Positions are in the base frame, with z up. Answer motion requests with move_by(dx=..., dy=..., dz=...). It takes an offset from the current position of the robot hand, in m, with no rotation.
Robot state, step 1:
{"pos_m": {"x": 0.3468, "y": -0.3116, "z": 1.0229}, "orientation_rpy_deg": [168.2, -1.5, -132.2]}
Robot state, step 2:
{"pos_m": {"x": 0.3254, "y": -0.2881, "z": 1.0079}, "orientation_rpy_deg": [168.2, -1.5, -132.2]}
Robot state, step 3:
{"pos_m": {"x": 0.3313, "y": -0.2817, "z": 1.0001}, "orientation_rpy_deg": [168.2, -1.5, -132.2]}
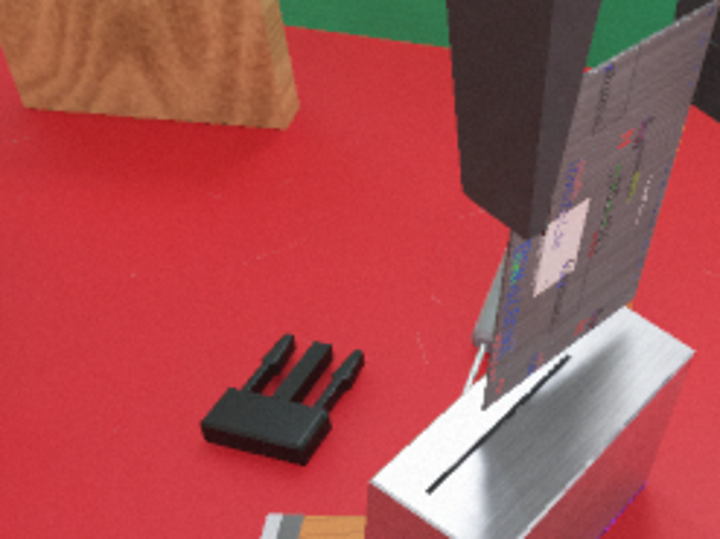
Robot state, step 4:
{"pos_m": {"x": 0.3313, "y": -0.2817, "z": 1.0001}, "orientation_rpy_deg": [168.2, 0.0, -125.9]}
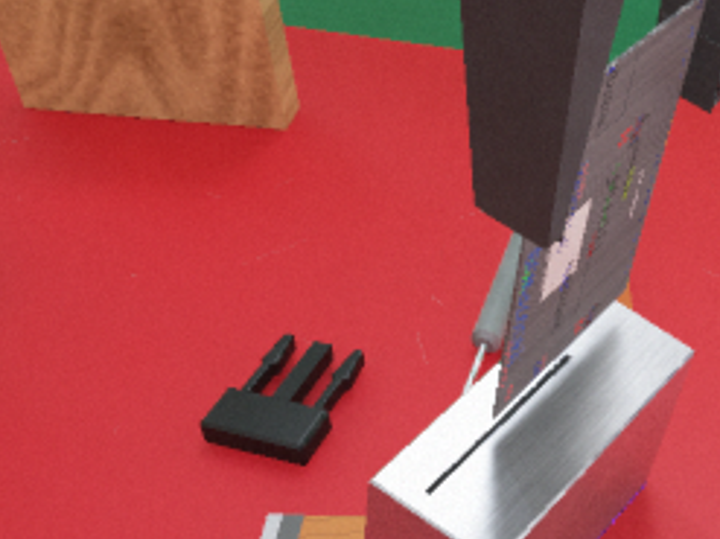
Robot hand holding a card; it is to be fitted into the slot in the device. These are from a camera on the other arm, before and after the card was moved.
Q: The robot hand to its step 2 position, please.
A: move_by(dx=-0.0059, dy=-0.0064, dz=0.0078)
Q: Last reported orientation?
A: [168.2, 0.0, -125.9]
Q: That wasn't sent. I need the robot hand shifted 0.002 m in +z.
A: move_by(dx=0.0000, dy=0.0000, dz=0.0020)
